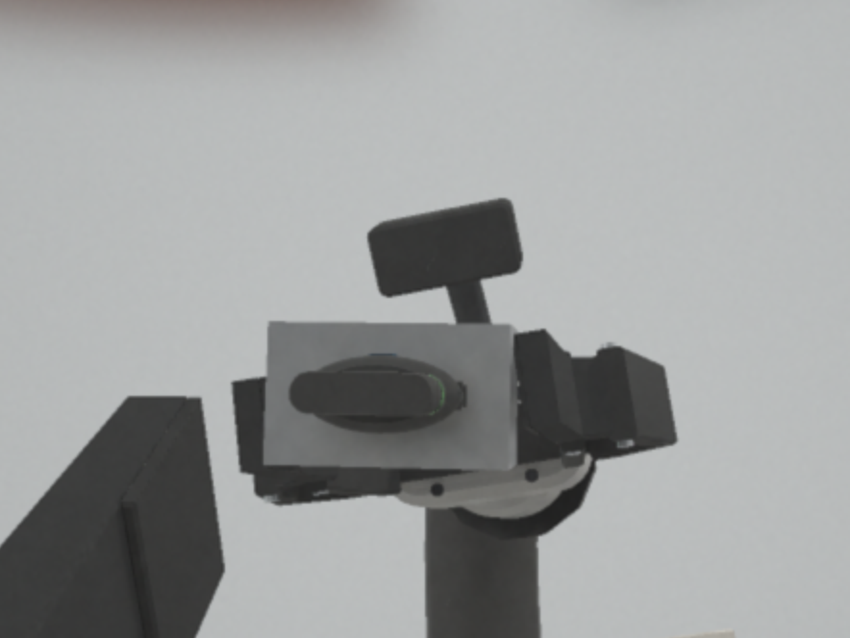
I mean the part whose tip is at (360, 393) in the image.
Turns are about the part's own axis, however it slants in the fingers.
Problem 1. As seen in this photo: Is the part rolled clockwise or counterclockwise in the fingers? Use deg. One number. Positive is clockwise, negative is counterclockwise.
10
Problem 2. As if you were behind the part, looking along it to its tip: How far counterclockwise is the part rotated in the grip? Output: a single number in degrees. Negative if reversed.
10
